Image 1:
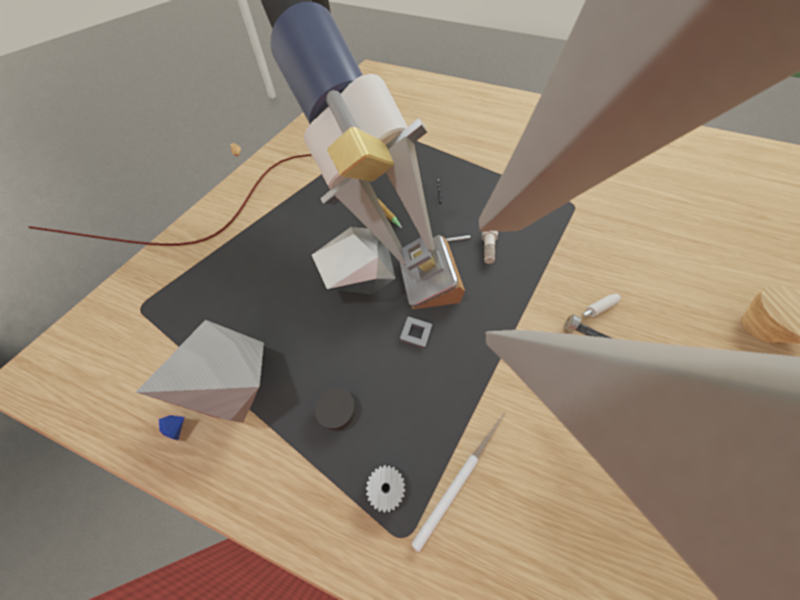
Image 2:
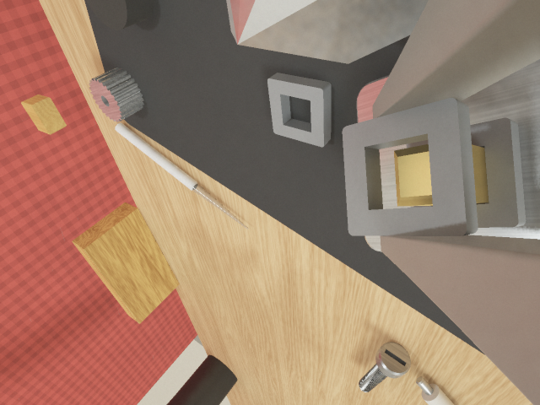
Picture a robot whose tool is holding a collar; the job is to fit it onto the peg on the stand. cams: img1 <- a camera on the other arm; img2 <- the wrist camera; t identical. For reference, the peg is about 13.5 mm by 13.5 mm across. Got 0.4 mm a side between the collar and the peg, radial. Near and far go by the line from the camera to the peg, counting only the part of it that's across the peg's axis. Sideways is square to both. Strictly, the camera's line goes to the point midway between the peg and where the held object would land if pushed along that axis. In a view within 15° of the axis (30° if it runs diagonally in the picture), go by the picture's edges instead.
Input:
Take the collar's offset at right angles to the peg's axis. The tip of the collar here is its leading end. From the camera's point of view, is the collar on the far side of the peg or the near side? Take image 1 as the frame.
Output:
The near side
